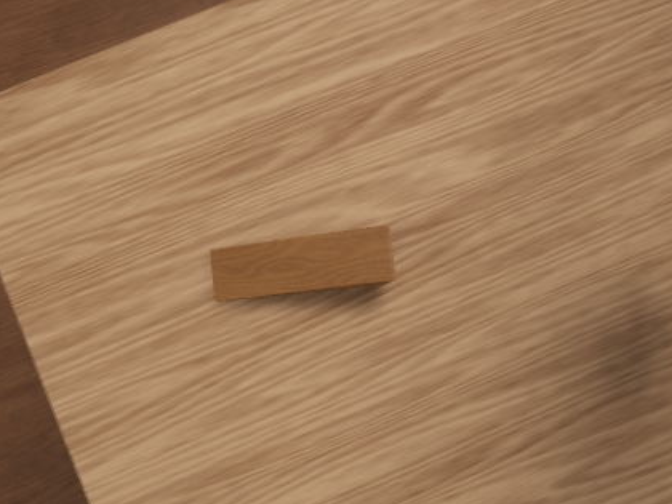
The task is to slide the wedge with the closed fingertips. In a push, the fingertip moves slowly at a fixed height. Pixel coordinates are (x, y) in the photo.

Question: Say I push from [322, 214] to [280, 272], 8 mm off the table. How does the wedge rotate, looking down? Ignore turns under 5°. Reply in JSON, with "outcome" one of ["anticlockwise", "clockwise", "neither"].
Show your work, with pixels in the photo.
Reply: In the photo, it goes mostly down.
The center of mass is at [322, 263].
The push's line passes left of the center of mass.
Pushing down, left of the center of mass, turns it counterclockwise.
Answer: {"outcome": "anticlockwise"}
